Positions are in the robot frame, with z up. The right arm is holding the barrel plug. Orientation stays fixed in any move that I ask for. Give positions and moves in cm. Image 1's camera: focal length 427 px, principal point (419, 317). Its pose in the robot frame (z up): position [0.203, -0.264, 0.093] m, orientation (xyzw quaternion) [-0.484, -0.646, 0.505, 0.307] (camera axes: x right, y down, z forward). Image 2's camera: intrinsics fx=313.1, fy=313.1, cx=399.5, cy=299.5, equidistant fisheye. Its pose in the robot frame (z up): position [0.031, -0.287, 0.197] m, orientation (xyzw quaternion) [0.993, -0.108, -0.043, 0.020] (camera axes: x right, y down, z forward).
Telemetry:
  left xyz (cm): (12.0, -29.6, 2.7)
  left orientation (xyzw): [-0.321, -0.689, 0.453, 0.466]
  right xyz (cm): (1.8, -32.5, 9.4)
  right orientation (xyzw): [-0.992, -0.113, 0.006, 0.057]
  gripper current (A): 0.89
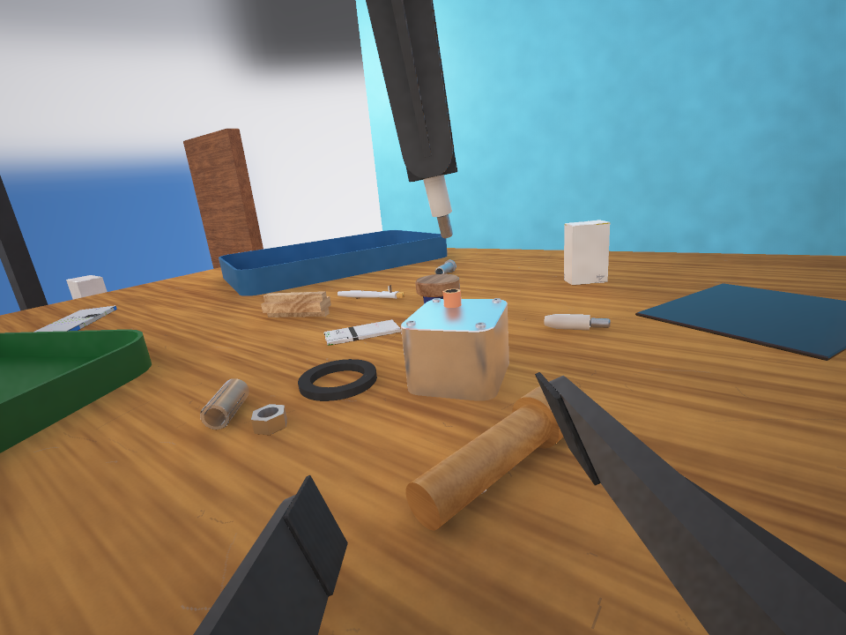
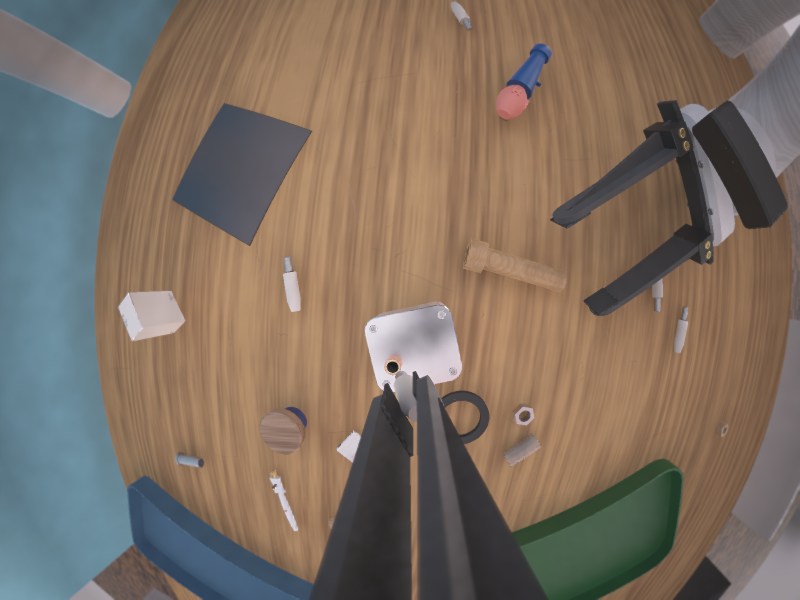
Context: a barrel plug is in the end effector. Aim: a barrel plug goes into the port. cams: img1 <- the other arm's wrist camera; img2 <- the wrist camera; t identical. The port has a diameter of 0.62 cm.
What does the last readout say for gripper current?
0.89 A
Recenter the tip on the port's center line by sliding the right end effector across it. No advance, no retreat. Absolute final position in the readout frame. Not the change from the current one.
(1.1, -32.7, 9.4)
